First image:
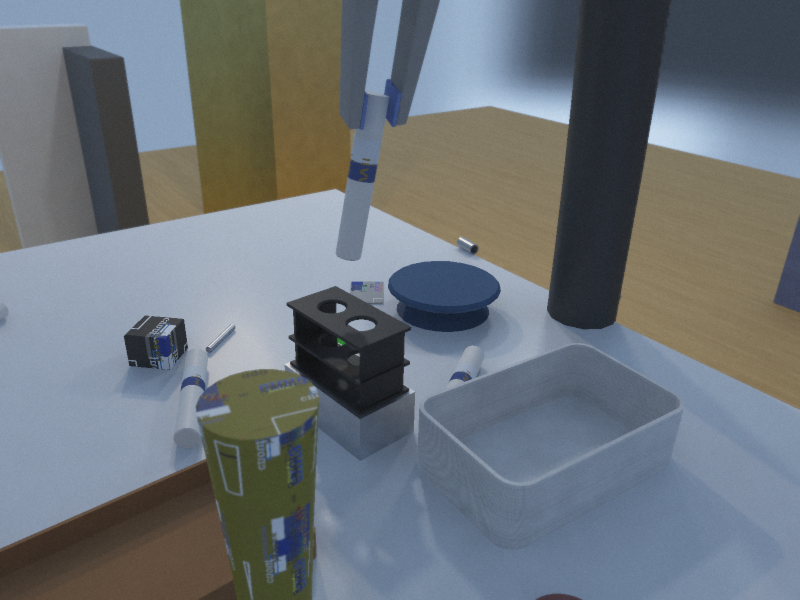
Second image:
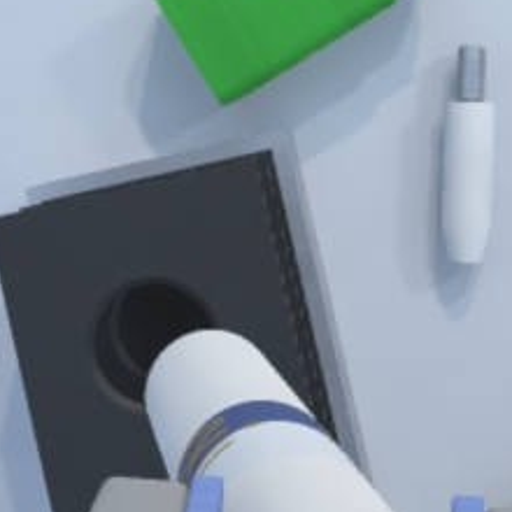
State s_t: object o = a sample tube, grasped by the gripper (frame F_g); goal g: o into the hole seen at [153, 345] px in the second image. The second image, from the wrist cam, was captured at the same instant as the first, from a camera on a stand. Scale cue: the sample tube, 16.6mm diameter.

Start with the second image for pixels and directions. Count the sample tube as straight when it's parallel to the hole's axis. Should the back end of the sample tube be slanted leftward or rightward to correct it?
It should be slanted leftward.
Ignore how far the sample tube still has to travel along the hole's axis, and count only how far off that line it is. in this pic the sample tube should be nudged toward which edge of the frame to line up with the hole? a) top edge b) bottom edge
a
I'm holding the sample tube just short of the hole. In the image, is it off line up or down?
down
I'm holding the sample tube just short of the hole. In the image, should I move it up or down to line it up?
up
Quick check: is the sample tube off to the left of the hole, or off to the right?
It's off to the right.
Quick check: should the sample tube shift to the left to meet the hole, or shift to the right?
It should shift to the left.
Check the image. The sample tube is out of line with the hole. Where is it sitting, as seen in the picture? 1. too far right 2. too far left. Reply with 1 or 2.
1
